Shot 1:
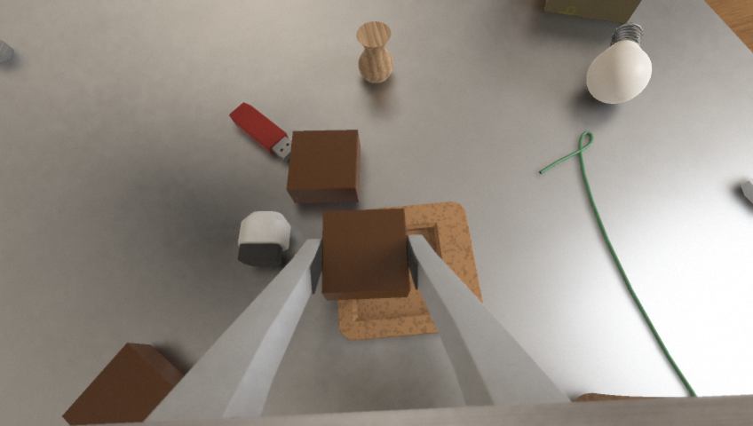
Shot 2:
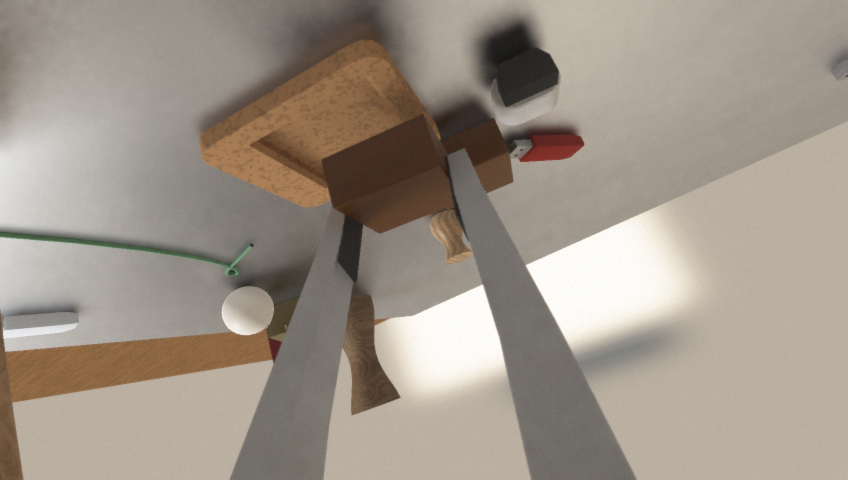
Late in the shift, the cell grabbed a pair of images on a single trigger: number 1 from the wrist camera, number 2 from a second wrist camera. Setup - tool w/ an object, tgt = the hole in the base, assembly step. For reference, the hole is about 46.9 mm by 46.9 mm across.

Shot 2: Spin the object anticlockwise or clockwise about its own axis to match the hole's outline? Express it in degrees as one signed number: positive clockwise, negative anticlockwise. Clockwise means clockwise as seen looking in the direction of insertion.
-2
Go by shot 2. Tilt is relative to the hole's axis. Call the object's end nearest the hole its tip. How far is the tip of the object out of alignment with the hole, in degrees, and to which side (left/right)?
3 degrees, right
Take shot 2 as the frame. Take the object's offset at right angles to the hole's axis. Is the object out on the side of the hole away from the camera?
No
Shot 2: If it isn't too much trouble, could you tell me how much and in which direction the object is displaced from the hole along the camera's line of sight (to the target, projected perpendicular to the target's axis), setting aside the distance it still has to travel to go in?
2.1 mm toward the camera
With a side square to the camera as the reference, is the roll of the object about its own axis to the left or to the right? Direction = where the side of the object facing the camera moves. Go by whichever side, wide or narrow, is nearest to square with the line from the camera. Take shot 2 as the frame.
Left
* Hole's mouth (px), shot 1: (396, 269)
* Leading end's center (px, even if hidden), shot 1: (366, 260)
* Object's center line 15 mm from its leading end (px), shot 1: (365, 251)
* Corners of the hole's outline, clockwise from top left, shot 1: (351, 233), (433, 225), (446, 309), (356, 317)
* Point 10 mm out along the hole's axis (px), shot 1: (396, 265)
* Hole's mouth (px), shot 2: (344, 142)
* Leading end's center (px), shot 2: (391, 158)
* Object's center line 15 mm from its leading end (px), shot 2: (401, 192)
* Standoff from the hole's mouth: 14.8 mm
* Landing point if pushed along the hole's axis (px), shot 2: (380, 127)
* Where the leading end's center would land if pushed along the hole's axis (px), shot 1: (368, 267)
